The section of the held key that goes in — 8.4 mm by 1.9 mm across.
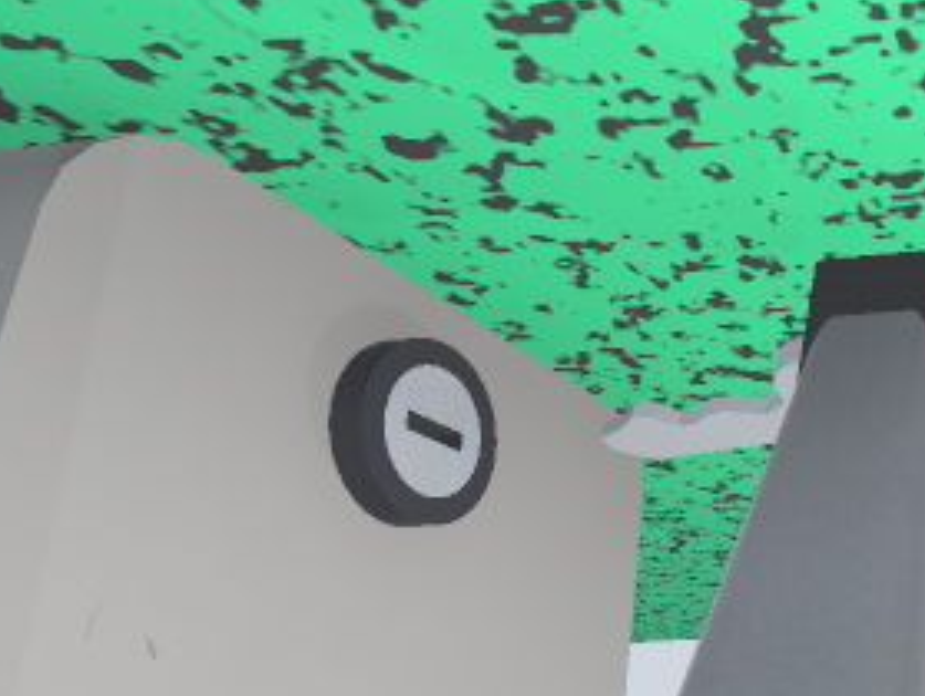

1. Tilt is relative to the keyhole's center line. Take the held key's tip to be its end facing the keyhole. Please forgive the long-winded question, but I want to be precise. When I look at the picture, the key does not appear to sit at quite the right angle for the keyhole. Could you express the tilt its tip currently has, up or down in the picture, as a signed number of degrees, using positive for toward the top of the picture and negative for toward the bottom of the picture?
-3°
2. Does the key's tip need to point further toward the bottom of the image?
No
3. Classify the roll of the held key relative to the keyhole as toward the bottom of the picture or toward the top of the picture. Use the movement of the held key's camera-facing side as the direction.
up
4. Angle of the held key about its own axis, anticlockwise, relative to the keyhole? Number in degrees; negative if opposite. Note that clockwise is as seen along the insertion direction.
-13
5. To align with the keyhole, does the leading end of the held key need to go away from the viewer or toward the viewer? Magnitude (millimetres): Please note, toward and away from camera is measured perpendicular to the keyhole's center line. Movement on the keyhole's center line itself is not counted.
1.6 mm toward
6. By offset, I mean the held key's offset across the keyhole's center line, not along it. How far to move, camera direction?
1.6 mm toward the camera.
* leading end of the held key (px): (609, 436)
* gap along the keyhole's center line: 18.7 mm
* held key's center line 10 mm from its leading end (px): (696, 424)
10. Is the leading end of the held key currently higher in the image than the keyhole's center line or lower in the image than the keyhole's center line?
lower
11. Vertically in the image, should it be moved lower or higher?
Higher
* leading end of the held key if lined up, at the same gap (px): (599, 418)
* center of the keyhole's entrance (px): (435, 431)
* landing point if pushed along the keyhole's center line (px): (447, 448)
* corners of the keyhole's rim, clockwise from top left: (408, 408), (463, 434), (460, 452), (404, 428)
